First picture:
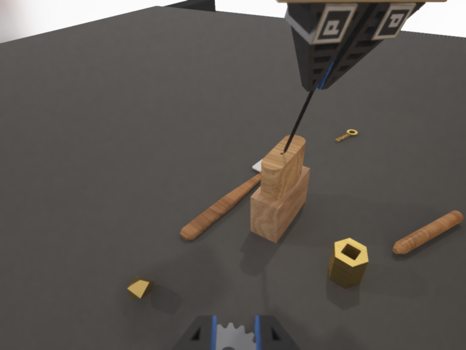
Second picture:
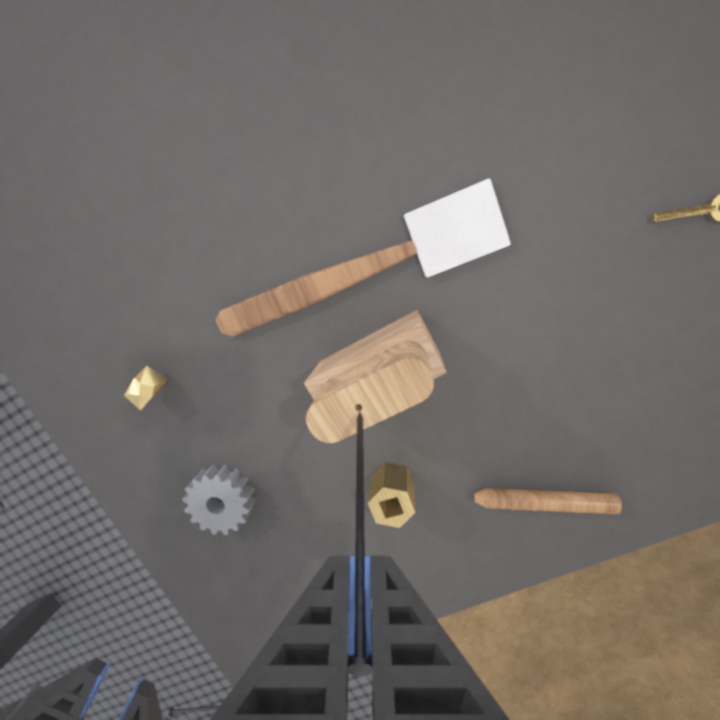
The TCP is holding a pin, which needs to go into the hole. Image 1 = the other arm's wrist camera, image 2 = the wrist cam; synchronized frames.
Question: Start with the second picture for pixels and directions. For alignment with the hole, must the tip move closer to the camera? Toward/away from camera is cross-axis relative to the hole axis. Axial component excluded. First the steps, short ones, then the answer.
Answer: The second picture: tip at (359, 411), hole at (358, 407)
The first picture: tip at (283, 153), hole at (282, 153)
Let g be the gap along the axis, d the offset away from the second picture's camera, and s the offset to the right in the second picture
s ≈ 0.8 mm
In the second picture it looks 1.3 mm out along the axis: 0.37 g + 0.93 d - 0.01 s = 1.3
In the first picture it looks 0.1 mm out along the axis: 0.82 g - 0.53 d + 0.21 s = 0.1
Solving: g = 0.7 mm, d = 1.1 mm
Answer: Yes
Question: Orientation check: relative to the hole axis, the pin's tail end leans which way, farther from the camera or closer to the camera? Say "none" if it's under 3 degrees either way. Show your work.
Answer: If it were straight, the pin would be seen about 22° from end-on
It's seen about 38° from end-on
Its tail end leans 38 - 22 = 16° farther from the camera, so its tip points closer to the camera
Answer: Farther
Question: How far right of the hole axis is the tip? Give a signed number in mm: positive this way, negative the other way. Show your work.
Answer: Tip at (359, 411), hole at (358, 407)
Gap along the axis ≈ 0.7 mm
Pushed straight in, it lands at (360, 411)
Its miss has a component of 2.4 px right
Scale that way ≈ 2.82 px/mm
Offset = 2.4 / 2.82 = 0.9 mm
Answer: 0.9
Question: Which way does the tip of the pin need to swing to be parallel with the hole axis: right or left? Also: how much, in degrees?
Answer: Right, 9 degrees
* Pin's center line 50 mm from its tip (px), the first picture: (309, 96)
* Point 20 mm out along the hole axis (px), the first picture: (283, 129)
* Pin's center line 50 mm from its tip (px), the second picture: (359, 536)
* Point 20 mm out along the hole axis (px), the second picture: (352, 430)
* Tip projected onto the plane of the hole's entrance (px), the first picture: (283, 154)
